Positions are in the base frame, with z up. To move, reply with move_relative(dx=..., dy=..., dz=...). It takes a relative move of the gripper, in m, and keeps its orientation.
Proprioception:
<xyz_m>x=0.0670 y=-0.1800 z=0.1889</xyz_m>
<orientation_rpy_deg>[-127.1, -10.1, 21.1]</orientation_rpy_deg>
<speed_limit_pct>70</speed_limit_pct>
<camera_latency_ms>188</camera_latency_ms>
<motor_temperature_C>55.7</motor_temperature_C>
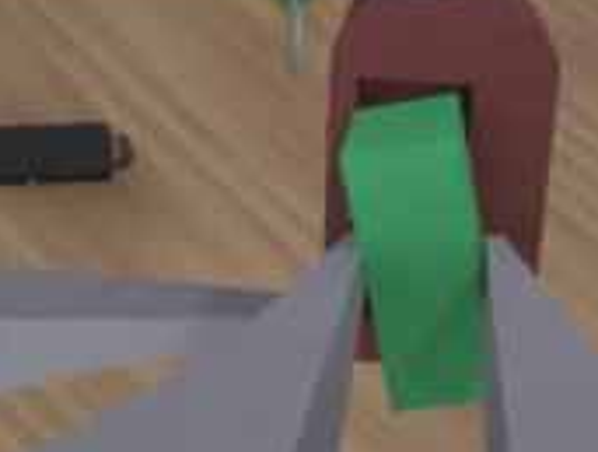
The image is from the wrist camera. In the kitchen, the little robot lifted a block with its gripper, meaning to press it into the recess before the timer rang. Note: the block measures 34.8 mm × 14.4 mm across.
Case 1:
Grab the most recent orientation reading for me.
[-127.1, -10.1, 21.1]
